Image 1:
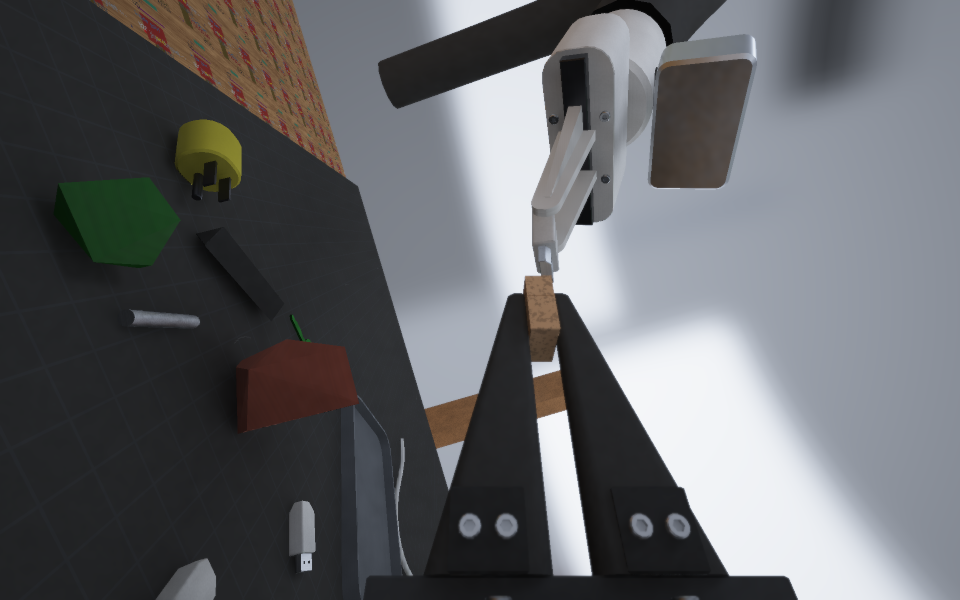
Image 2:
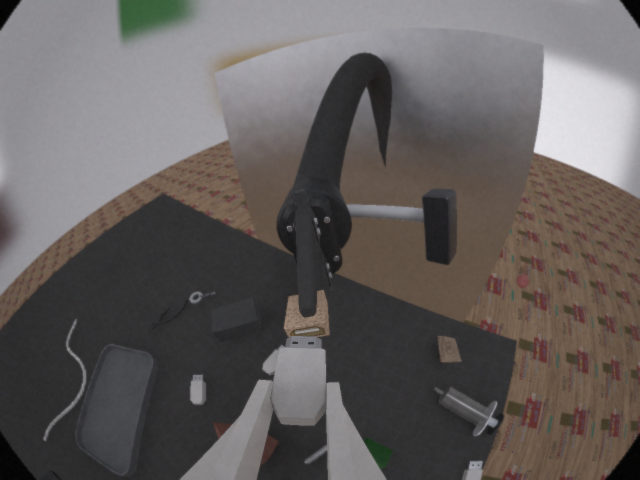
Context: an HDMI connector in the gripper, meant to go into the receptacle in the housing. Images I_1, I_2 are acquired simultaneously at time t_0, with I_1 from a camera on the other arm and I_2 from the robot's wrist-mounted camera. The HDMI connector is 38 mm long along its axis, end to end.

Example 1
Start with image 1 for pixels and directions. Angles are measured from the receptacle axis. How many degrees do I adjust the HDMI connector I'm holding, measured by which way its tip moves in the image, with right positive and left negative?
4.8°

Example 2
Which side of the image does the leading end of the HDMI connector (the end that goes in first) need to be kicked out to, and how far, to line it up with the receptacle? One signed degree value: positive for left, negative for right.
-4.8°

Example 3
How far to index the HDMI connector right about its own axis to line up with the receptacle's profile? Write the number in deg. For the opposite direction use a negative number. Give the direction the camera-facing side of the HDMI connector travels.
+13.7
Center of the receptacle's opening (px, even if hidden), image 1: [535, 292]
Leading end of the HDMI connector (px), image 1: [546, 274]
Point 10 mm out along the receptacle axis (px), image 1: [532, 273]
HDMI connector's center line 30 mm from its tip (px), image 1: [544, 225]
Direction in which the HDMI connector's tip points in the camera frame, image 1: [-0.08, 0.75, -0.66]
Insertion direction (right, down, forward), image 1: [0.00, 0.75, -0.67]
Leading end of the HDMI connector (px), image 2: [304, 339]
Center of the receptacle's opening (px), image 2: [306, 332]
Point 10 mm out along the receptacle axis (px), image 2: [306, 349]
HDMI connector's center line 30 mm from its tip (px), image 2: [298, 401]
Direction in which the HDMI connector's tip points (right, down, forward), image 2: [0.00, -0.30, 0.95]
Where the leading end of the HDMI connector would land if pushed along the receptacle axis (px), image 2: [304, 324]
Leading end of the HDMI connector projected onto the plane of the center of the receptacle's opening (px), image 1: [549, 291]

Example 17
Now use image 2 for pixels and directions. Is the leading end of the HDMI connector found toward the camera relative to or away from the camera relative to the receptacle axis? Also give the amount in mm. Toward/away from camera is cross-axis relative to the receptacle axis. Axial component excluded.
Toward, 5.2 mm

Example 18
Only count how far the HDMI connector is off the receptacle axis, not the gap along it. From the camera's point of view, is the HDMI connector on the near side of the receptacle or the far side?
The near side.
